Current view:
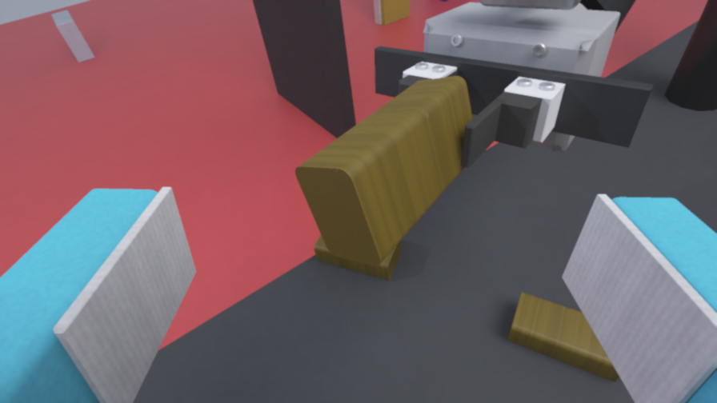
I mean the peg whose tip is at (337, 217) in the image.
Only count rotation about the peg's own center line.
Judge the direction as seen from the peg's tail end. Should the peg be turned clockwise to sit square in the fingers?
No

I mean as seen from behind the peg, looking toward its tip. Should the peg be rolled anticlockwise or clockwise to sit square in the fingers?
Anticlockwise

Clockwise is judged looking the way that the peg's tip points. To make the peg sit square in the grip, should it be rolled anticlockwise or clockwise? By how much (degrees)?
16° anticlockwise
